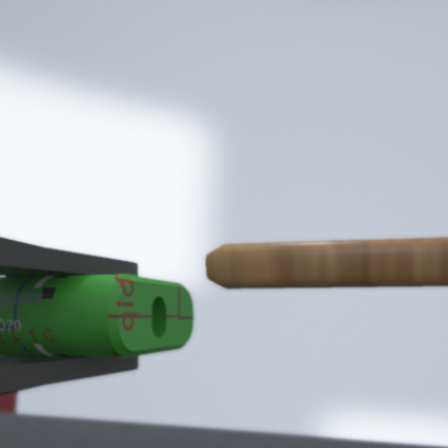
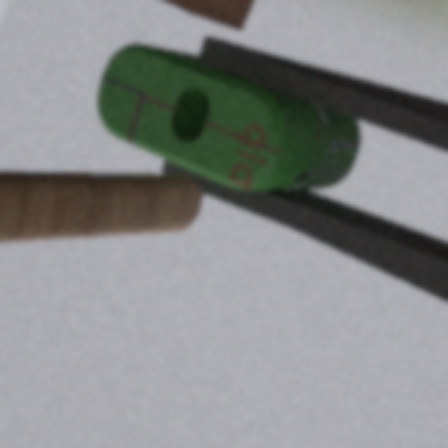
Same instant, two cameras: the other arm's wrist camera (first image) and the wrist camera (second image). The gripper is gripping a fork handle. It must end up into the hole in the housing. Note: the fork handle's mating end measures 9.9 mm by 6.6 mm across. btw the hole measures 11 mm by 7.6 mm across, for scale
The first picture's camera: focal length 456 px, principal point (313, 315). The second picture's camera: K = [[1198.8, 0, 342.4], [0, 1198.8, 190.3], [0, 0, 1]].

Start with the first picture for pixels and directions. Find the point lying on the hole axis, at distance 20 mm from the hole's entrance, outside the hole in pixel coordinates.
(231, 317)
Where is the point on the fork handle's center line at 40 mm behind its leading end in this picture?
(394, 263)
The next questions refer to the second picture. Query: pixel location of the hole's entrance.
(190, 115)
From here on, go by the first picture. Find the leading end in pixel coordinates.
(208, 266)
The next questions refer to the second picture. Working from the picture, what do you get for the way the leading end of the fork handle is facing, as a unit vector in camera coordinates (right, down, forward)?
[0.40, 0.00, 0.92]
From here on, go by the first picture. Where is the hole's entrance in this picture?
(159, 317)
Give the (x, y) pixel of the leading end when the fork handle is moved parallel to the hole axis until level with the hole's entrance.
(119, 268)
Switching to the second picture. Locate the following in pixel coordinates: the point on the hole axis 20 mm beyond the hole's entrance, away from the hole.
(133, 108)
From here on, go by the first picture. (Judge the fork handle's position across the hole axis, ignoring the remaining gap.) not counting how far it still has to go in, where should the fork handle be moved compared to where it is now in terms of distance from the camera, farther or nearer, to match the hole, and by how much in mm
farther, 17.4 mm
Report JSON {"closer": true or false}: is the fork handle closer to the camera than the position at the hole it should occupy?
{"closer": true}
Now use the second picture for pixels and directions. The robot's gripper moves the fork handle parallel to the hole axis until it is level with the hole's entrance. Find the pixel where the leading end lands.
(249, 201)
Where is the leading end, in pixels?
(191, 202)
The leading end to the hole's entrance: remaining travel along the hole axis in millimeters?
21.4 mm
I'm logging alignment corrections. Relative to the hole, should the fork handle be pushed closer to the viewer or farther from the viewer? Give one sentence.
It should be pushed farther from the viewer.
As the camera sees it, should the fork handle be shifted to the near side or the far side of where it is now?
the far side
